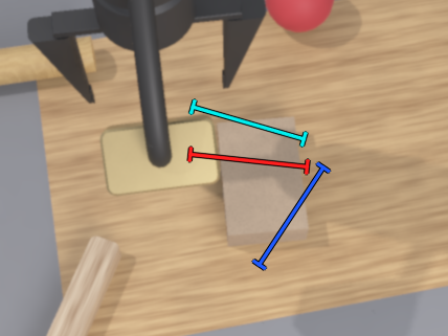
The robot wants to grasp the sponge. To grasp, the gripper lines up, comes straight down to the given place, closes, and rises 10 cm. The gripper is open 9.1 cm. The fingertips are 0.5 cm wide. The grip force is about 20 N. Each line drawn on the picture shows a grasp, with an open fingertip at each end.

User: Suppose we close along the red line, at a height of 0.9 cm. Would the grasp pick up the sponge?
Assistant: Yes.
